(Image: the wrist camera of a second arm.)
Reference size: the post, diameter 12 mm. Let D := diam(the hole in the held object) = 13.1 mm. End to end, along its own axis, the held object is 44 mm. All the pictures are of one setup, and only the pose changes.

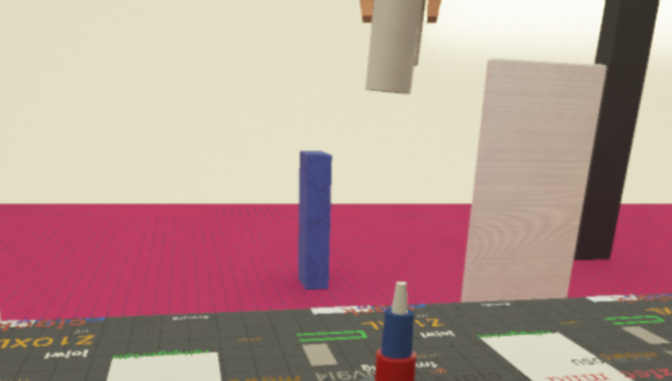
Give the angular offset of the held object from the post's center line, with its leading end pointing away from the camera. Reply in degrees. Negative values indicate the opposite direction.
0.1

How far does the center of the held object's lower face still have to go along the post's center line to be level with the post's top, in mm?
65 mm

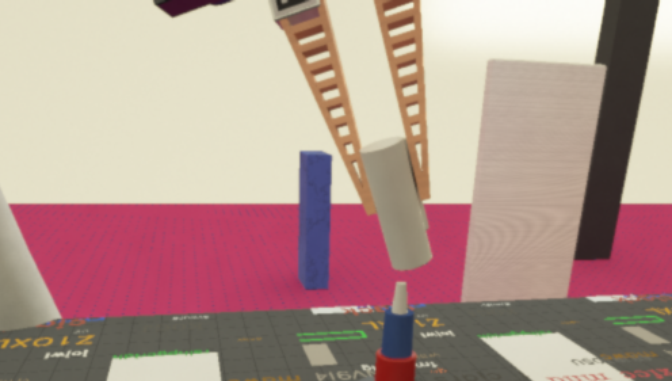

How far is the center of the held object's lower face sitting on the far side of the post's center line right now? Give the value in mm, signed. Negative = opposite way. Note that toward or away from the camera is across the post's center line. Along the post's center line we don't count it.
7

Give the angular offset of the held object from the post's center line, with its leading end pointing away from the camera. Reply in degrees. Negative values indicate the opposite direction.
9.4

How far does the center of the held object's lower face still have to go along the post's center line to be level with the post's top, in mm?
7 mm
